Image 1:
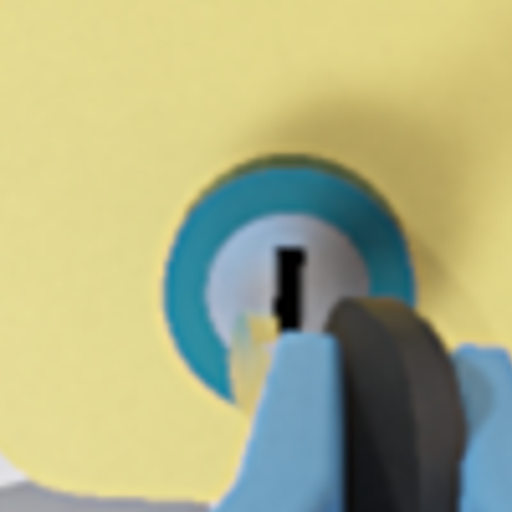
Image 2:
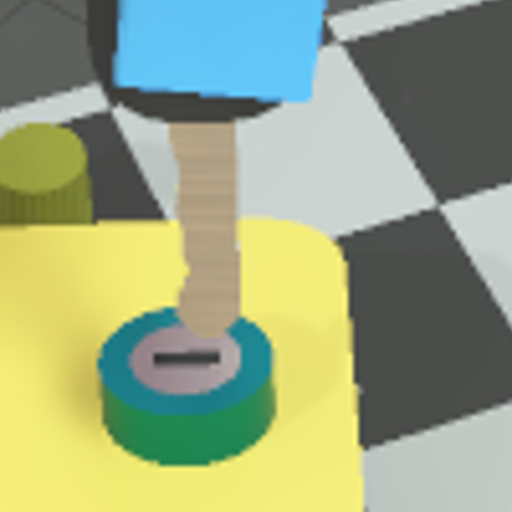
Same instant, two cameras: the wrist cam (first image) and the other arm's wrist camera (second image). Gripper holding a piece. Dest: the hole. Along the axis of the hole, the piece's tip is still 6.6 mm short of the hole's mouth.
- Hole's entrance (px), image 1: (288, 294)
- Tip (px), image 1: (242, 346)
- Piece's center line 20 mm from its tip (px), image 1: (303, 415)
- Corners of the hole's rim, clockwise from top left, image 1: (274, 245), (306, 247), (302, 342), (270, 341)
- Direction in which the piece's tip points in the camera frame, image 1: [-0.21, -0.13, 0.97]
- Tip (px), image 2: (209, 334)
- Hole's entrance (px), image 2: (186, 359)
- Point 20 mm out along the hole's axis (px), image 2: (177, 228)
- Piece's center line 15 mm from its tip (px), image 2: (205, 218)
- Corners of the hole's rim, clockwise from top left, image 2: (152, 353), (219, 351), (219, 364), (152, 367)
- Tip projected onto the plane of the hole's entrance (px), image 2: (211, 376)
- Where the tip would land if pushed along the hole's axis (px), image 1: (245, 328)
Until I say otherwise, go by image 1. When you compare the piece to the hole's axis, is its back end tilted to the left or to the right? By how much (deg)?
15° right
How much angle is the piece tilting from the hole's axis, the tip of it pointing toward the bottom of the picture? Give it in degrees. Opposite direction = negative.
-1
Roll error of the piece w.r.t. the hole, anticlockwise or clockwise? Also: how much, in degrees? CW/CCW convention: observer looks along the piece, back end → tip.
1° clockwise
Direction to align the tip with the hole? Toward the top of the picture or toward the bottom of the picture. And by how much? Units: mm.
3 mm up
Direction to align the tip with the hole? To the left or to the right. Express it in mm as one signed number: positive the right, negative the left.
4
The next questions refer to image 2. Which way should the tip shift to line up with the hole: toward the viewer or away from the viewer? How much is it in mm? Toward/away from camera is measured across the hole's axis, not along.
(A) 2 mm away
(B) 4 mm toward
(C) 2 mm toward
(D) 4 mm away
D
